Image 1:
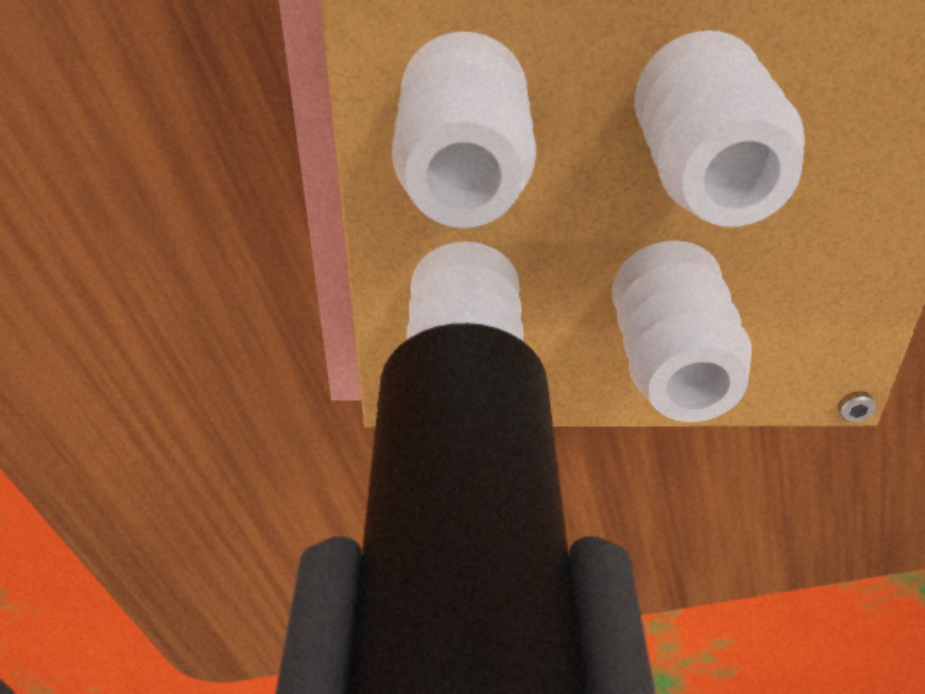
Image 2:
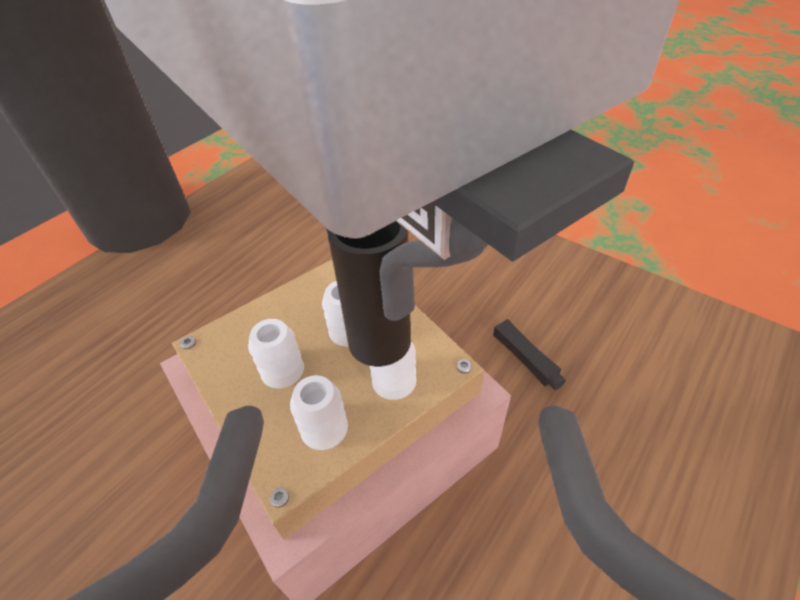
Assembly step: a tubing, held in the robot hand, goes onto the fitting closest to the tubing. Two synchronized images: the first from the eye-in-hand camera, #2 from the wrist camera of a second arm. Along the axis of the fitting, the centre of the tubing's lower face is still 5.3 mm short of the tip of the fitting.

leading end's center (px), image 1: [463, 387]
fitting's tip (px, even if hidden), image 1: [465, 387]
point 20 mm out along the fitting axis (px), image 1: [465, 502]
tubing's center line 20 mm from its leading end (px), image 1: [464, 513]
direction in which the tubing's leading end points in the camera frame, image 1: [-0.01, -0.62, 0.79]
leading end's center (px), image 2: [379, 341]
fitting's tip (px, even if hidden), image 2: [391, 343]
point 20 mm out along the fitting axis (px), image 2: [387, 304]
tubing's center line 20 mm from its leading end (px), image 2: [375, 300]
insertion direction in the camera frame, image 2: [0.03, 0.67, 0.74]
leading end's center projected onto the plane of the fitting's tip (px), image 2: [380, 350]
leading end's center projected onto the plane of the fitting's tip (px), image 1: [463, 360]
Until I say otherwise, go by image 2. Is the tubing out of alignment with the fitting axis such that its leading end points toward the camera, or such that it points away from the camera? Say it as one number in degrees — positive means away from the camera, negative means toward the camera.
0
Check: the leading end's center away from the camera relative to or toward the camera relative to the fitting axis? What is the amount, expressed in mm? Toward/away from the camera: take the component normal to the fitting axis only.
2 mm toward
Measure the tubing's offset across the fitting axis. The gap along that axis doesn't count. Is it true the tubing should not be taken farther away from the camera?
No
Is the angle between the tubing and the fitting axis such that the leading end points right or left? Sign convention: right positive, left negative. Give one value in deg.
0
